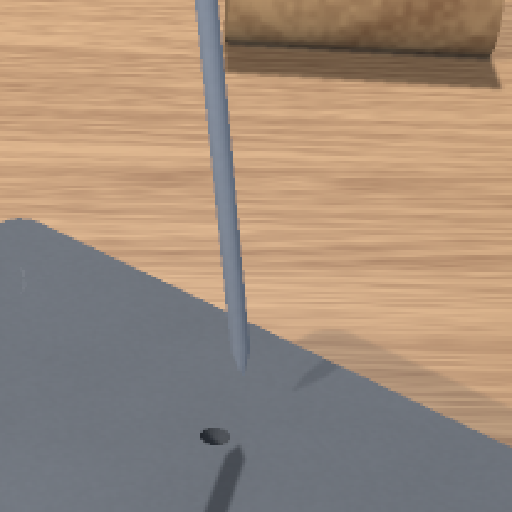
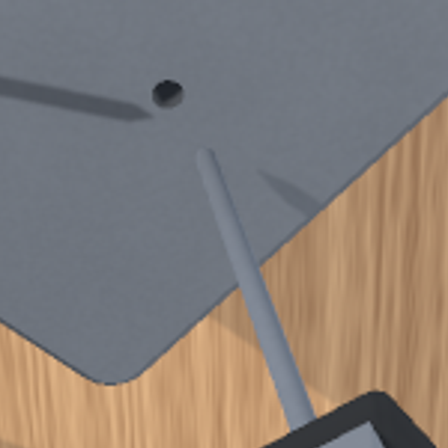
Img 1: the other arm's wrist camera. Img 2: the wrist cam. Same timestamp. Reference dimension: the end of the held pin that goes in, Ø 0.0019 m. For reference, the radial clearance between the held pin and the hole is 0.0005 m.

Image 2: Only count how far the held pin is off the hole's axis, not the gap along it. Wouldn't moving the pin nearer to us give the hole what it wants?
Yes

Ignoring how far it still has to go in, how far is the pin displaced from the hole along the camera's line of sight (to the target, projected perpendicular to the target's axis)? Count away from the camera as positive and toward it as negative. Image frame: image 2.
+2.7 mm

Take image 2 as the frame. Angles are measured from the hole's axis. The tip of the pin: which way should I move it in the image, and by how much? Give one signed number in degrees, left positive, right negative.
-5°

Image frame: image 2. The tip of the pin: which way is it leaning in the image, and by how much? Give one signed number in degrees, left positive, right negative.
5°

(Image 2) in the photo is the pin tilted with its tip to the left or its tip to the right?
left

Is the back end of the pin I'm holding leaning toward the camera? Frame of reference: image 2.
Yes.

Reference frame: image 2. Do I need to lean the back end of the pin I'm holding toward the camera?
No.

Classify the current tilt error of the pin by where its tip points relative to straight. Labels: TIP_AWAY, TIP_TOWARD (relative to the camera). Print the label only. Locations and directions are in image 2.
TIP_AWAY

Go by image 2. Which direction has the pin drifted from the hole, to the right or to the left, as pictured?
It has drifted to the right.

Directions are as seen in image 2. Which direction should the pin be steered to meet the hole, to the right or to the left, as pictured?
It should be steered to the left.
